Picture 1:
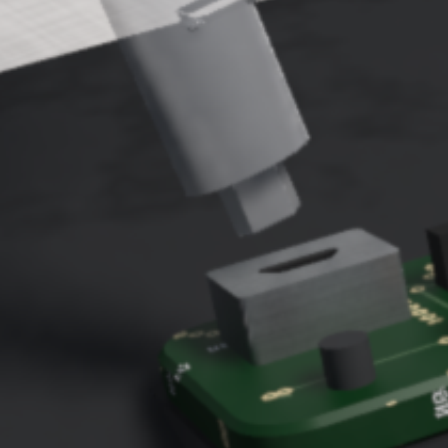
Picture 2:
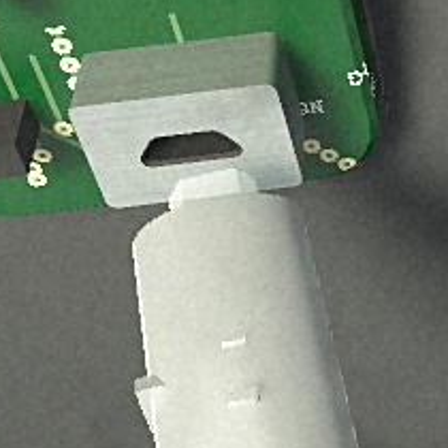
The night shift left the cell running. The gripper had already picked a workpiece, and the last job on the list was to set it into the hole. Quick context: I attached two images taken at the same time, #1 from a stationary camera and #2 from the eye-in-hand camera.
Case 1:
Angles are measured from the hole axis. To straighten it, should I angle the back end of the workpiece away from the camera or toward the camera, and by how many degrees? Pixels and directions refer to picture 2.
Away from the camera, 3 degrees
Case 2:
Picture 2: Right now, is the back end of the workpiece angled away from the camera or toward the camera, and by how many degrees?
Toward the camera, 3 degrees
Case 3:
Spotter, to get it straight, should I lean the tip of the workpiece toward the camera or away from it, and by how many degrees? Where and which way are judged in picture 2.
Toward the camera, 3°
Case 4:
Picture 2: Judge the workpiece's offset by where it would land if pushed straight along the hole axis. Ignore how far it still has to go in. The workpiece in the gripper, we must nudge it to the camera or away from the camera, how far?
Away from the camera, 1.4 mm.
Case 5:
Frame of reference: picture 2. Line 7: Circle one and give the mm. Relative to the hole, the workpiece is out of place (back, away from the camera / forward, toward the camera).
Forward, toward the camera, 1.4 mm
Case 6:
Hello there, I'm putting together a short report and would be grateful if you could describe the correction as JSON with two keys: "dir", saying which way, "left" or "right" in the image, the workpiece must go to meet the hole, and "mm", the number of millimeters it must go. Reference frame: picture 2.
{"dir": "left", "mm": 2.3}
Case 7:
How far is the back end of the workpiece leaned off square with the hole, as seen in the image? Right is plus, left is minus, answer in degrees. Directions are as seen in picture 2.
11°
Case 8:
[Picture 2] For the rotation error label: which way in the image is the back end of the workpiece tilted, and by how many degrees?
Right, 11°
